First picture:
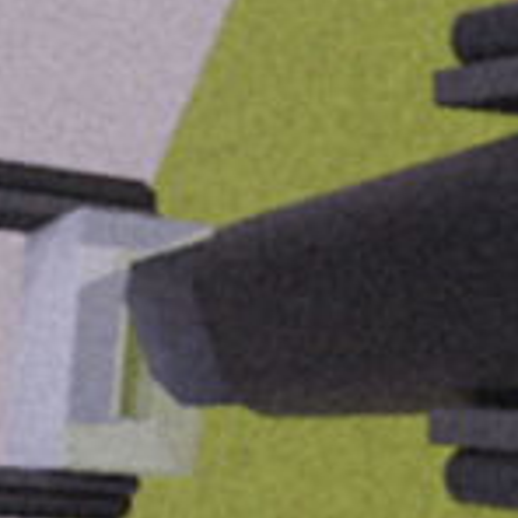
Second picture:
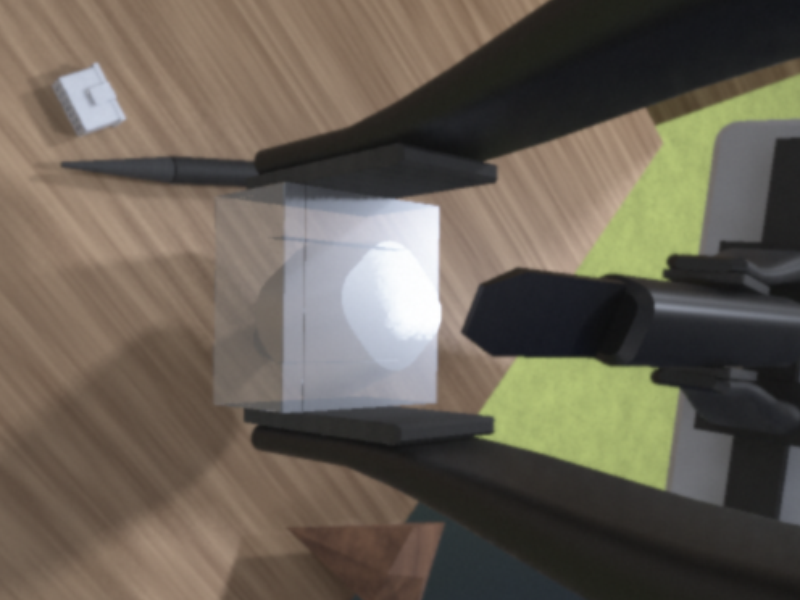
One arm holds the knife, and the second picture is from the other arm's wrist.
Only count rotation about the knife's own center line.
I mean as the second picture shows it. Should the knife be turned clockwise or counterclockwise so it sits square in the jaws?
counterclockwise
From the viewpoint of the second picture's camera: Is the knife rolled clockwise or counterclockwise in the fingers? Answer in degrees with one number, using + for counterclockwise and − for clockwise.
-20
